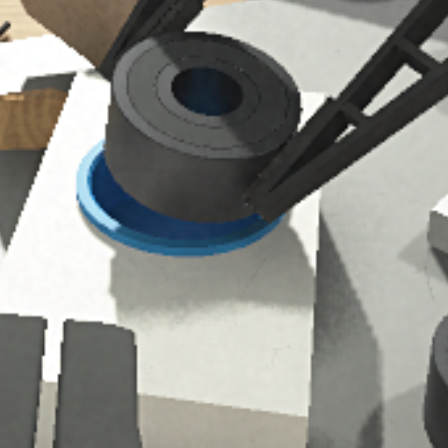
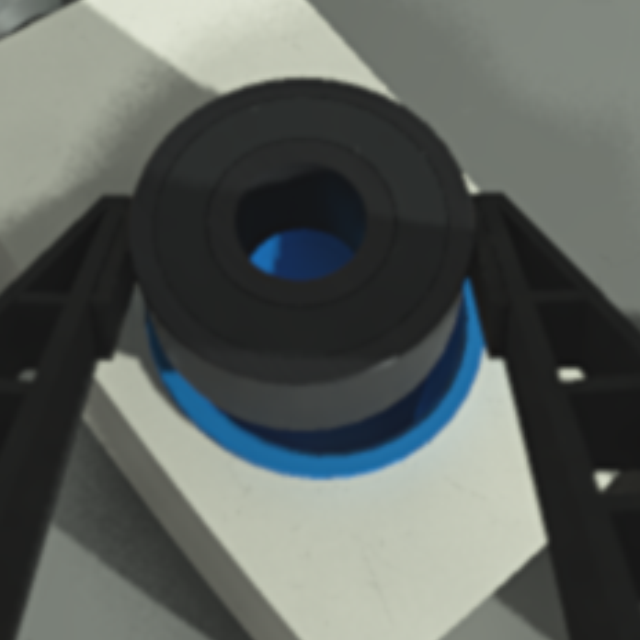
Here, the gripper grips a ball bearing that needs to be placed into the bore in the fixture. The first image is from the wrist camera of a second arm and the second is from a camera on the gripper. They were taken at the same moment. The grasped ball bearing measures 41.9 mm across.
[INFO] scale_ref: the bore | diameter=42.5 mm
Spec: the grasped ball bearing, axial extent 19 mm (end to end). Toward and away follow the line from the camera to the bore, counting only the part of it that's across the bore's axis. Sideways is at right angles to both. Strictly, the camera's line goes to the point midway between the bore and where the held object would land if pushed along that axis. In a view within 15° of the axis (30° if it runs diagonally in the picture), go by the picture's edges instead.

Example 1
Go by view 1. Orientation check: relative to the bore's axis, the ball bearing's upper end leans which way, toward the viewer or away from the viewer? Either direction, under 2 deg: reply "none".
toward
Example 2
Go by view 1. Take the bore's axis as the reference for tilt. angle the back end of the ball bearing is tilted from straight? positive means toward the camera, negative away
+9°
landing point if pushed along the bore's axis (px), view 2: (292, 306)
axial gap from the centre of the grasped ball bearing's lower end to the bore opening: 9.4 mm
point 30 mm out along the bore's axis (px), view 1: (184, 67)
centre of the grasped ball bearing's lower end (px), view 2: (303, 281)
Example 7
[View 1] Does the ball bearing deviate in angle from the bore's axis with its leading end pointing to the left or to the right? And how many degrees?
7 deg left
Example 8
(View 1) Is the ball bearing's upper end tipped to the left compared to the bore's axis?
no
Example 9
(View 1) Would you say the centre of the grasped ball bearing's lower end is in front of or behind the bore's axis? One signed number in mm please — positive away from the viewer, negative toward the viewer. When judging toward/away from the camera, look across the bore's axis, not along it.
-2.9
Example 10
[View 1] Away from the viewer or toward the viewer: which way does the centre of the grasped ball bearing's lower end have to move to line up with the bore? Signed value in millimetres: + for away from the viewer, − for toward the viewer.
2.9
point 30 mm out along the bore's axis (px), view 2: (367, 219)
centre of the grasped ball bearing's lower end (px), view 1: (195, 153)
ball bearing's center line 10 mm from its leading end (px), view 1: (201, 120)
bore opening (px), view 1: (181, 179)
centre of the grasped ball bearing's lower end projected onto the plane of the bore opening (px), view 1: (194, 187)
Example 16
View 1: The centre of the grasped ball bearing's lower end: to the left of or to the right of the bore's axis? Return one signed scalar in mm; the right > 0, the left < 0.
2.9
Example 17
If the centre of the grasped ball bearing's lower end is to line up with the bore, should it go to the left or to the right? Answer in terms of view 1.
left
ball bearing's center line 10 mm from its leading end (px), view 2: (302, 250)
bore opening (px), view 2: (320, 307)
